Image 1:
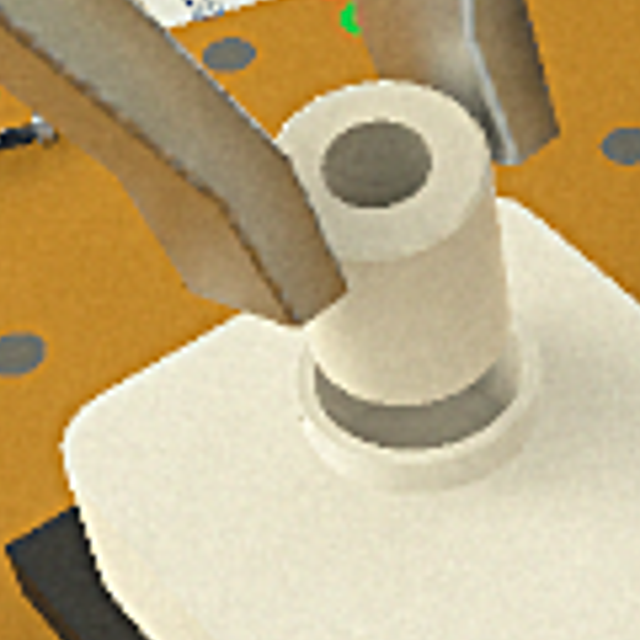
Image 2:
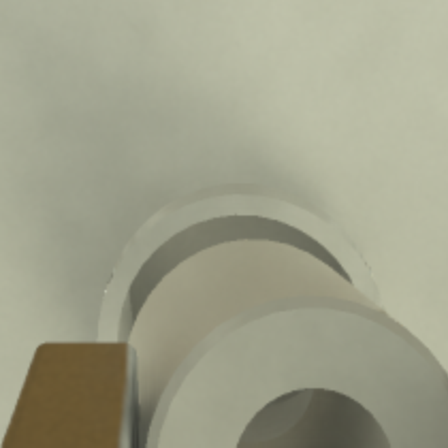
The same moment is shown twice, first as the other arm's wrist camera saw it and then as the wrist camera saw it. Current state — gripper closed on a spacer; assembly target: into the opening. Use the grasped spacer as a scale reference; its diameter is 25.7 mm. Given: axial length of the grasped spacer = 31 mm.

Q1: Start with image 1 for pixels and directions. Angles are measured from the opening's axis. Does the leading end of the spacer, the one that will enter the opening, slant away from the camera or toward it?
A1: away

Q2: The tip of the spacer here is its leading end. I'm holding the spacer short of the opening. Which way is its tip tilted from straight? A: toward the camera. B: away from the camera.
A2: B

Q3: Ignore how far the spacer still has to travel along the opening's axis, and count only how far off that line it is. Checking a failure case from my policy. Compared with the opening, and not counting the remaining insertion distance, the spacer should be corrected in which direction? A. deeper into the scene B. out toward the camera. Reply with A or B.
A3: A

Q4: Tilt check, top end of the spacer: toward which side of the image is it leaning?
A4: Left
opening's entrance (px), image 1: [419, 369]
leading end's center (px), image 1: [409, 318]
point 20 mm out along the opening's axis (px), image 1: [404, 261]
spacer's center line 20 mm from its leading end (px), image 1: [389, 223]
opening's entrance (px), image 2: [242, 344]
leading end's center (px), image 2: [252, 374]
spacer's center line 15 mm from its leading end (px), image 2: [277, 416]
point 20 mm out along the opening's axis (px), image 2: [246, 414]
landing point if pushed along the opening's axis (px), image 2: [250, 339]
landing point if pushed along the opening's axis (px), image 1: [417, 374]
